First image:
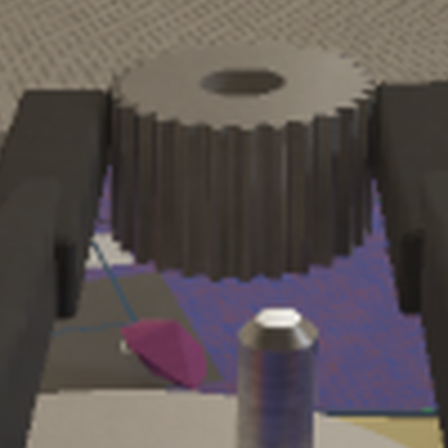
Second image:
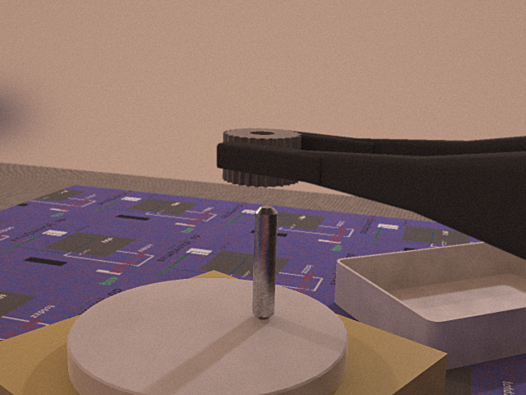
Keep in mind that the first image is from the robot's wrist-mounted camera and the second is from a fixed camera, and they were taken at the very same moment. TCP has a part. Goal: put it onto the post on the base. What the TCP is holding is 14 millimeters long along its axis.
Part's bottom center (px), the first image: [241, 226]
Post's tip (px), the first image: [278, 317]
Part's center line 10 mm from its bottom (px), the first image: [242, 125]
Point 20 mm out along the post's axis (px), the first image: [282, 120]
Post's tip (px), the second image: [266, 206]
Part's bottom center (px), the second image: [261, 179]
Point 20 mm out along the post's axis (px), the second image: [268, 143]
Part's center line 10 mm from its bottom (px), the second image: [261, 146]
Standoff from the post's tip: 9.5 mm
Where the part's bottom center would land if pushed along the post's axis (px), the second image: [260, 209]
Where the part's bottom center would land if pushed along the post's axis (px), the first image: [239, 318]
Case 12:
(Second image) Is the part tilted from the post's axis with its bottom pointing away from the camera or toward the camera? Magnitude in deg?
0°
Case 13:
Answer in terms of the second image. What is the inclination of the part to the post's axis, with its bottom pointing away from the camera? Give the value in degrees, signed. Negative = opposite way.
0
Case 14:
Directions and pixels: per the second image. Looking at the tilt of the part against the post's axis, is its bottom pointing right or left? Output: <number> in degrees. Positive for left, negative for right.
0
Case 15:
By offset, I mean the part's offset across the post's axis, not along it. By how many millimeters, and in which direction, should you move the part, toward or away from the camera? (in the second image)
3.0 mm away from the camera
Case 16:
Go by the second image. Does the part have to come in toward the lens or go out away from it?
out
